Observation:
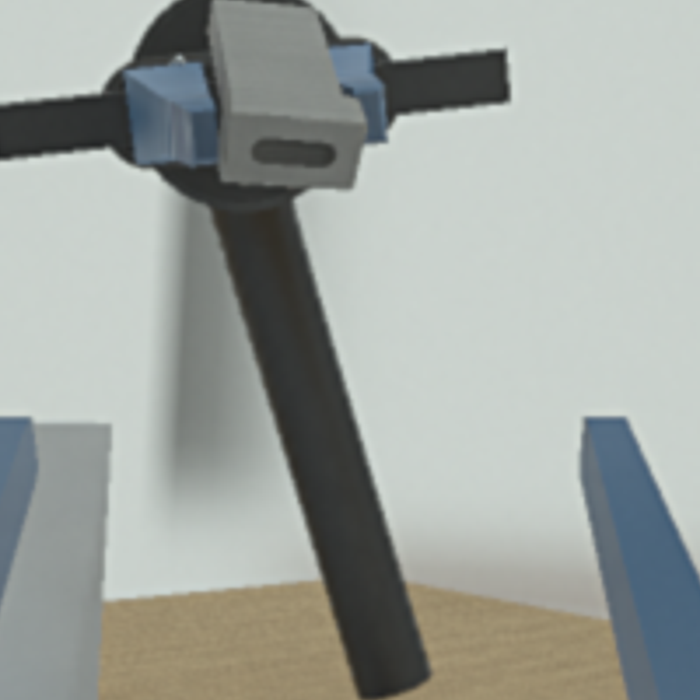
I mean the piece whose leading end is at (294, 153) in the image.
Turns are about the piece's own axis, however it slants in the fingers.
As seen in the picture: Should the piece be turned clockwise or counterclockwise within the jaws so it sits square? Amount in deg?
counterclockwise, 13°

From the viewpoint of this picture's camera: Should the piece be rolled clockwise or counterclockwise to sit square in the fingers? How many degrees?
counterclockwise, 13°

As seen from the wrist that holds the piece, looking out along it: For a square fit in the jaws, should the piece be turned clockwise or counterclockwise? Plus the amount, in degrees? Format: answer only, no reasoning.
clockwise, 13°

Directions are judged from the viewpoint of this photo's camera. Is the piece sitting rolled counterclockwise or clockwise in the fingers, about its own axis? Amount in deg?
clockwise, 13°
